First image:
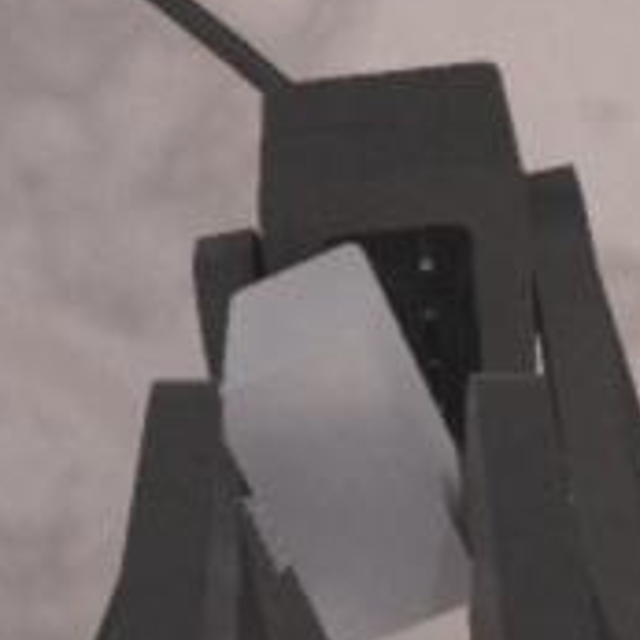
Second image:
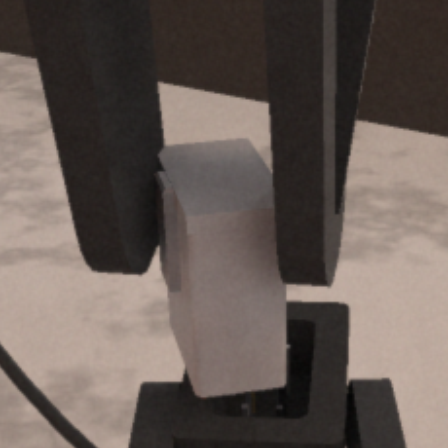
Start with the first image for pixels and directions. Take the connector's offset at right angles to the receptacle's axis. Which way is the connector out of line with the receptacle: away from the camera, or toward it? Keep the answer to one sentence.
It is out of line away from the camera.
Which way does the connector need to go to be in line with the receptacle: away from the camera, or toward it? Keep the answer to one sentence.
It needs to go toward the camera.
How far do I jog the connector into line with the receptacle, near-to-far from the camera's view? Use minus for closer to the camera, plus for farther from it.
-1 mm
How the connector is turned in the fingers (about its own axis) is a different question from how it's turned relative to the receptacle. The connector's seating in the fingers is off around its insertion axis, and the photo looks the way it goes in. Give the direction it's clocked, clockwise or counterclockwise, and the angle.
counterclockwise, 24°
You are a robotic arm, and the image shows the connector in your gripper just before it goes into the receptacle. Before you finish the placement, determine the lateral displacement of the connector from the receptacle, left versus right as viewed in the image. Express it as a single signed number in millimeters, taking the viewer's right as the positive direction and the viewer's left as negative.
-5 mm
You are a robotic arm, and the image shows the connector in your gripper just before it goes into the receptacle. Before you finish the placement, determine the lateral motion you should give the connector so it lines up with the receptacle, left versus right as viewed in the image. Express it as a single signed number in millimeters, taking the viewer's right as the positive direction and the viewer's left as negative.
+5 mm
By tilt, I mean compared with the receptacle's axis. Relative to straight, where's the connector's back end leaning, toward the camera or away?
It's leaning toward the camera.
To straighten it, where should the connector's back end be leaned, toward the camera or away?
It should be leaned away from the camera.
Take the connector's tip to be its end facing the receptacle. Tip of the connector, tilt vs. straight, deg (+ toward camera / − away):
-6°
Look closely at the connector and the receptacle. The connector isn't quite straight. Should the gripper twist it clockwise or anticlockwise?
clockwise
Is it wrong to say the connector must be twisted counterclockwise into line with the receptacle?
Yes
